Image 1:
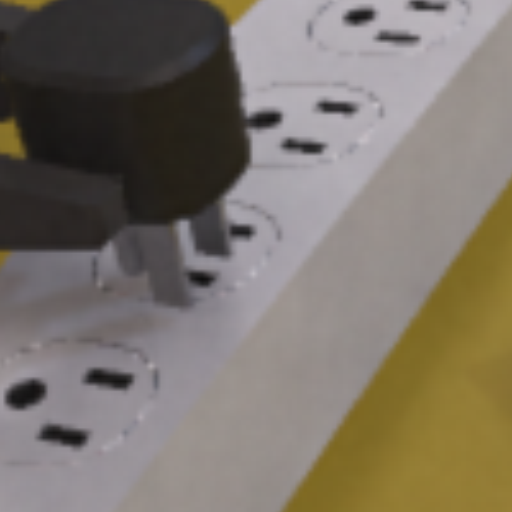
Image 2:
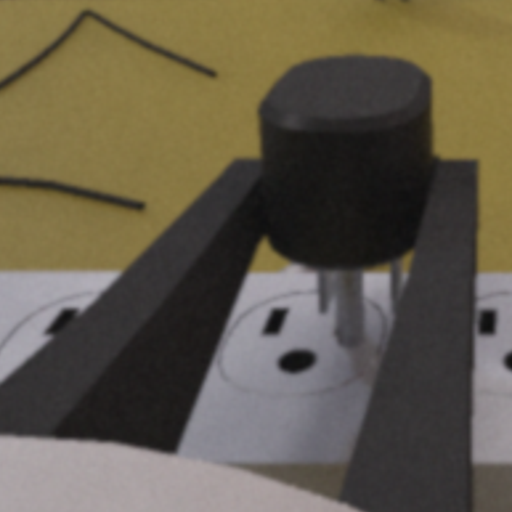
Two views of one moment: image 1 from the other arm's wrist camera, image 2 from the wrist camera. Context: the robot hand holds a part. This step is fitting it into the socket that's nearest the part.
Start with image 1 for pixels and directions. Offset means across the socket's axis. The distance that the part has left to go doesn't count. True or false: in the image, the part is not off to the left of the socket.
False
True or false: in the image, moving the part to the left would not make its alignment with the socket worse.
False
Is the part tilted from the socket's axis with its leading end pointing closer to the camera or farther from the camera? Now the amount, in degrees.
2.2 degrees farther
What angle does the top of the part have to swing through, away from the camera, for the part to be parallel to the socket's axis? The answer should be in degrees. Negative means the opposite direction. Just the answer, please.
2.2
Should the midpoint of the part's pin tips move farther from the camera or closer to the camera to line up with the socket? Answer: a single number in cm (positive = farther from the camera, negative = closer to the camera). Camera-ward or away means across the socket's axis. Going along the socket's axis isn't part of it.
0.8
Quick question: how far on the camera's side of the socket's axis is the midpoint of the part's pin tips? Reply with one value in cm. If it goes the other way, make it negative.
0.8
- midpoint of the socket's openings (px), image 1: (184, 249)
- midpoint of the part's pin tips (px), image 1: (167, 274)
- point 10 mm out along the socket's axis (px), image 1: (171, 197)
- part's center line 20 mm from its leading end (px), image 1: (141, 168)
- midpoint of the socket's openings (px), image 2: (304, 339)
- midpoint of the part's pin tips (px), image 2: (357, 322)
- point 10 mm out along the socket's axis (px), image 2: (300, 289)
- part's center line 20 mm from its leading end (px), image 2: (353, 219)
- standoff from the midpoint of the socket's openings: 0.2 cm
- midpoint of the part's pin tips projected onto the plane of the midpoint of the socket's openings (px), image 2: (357, 331)
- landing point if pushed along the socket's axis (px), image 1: (169, 283)
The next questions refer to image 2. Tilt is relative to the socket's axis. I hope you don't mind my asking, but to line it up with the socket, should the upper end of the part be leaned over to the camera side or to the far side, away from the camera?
Camera side
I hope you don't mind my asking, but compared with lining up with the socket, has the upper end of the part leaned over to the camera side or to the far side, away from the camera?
Far side
